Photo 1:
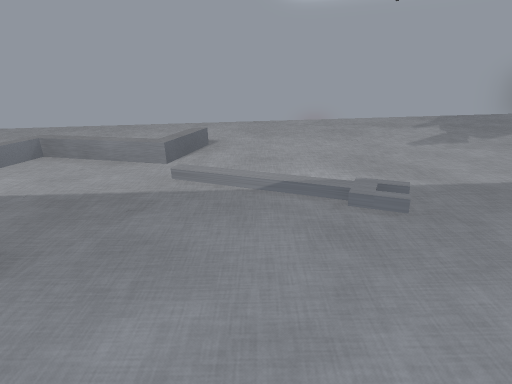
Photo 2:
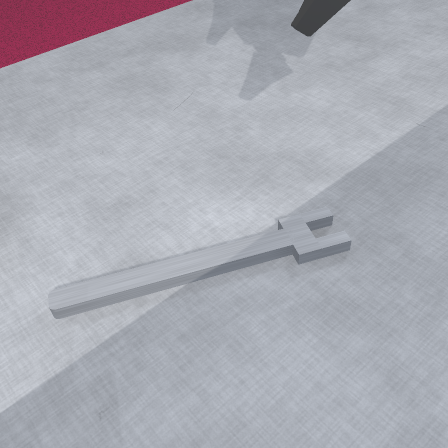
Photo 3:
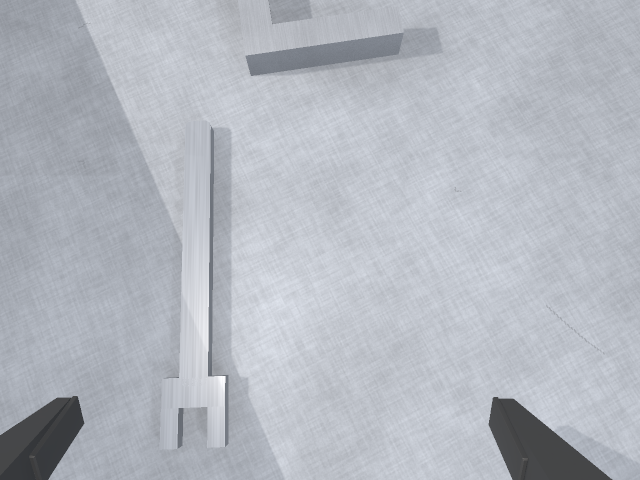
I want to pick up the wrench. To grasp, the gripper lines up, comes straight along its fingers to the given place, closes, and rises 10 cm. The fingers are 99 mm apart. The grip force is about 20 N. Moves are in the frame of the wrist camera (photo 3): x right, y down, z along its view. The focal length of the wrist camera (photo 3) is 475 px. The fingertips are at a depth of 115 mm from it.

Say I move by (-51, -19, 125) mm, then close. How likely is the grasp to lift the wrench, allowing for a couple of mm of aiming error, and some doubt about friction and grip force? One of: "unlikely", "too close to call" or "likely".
too close to call
